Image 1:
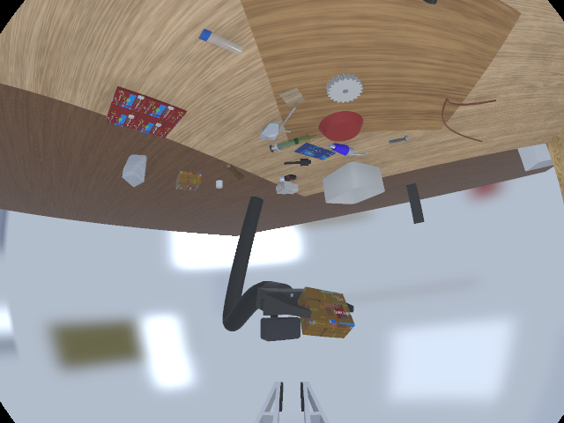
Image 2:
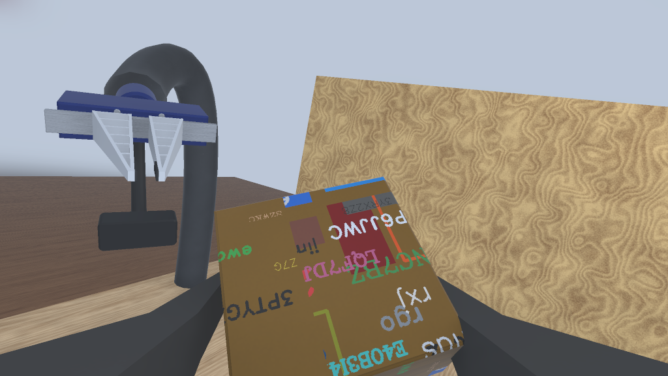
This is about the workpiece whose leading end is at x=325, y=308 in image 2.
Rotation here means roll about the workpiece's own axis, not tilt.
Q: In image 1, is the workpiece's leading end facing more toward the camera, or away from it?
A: toward
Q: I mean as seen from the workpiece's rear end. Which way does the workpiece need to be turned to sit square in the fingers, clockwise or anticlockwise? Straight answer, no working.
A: clockwise
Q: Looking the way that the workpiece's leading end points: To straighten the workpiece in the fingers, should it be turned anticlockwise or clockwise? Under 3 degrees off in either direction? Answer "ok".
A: clockwise
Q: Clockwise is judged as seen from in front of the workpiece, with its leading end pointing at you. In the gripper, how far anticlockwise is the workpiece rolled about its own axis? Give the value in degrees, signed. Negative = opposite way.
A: -16.5
